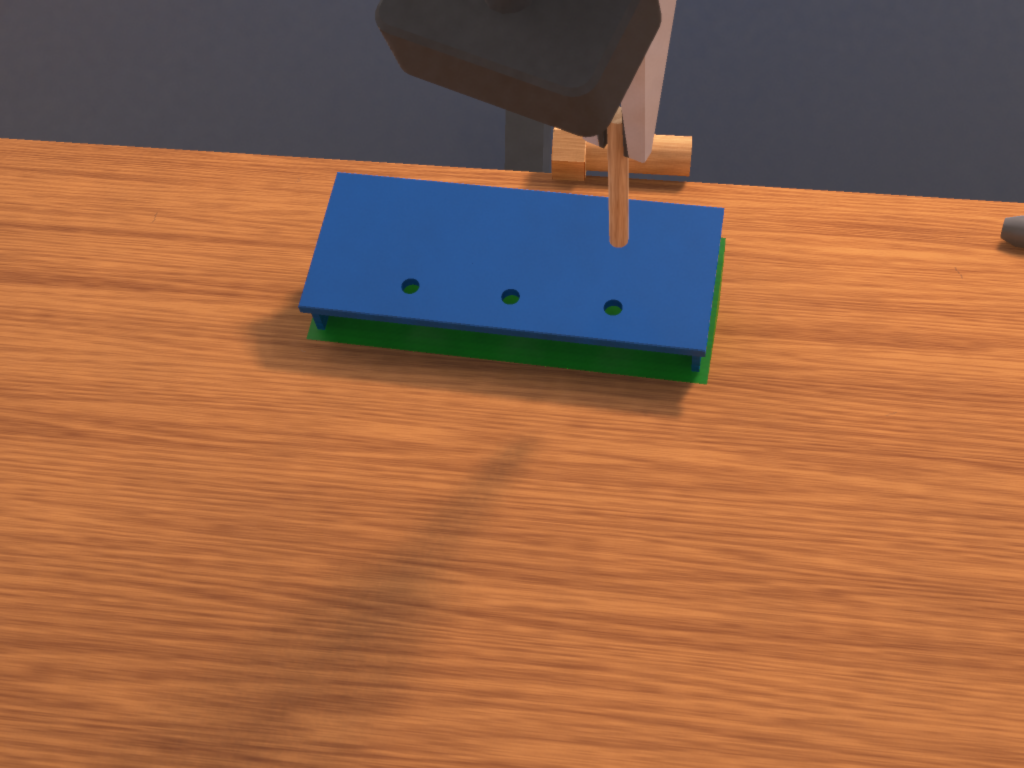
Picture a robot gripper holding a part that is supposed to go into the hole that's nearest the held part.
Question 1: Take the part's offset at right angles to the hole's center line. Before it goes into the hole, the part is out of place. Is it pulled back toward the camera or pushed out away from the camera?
Pushed out

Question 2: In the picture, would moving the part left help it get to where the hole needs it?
Yes
